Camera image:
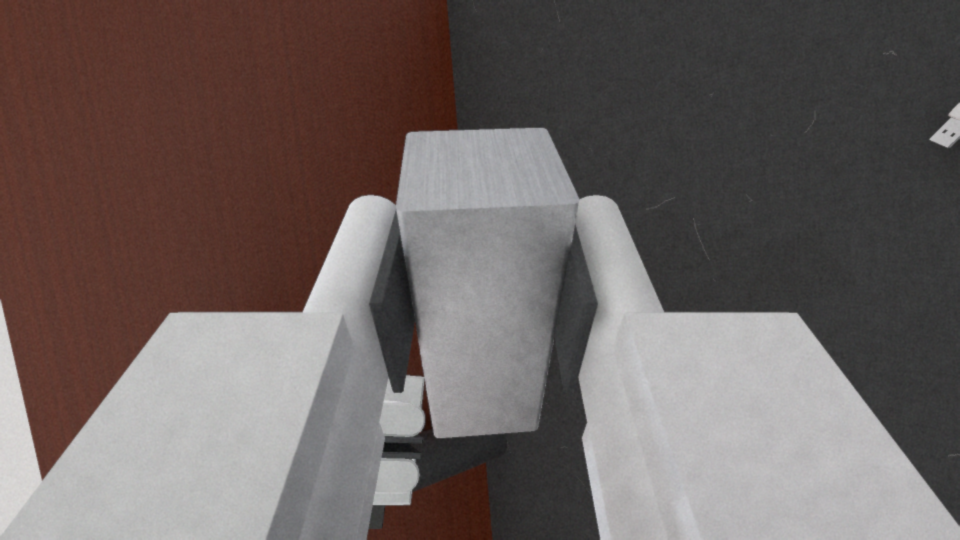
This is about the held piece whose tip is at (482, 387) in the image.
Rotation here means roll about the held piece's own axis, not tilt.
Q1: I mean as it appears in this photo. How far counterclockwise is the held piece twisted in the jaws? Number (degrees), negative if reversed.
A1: 4

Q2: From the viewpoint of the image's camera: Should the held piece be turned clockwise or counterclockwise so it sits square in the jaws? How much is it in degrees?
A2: Clockwise, 4°

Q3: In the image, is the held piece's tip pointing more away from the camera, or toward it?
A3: Away

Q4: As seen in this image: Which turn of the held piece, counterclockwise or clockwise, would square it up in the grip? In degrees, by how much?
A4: Clockwise, 4°
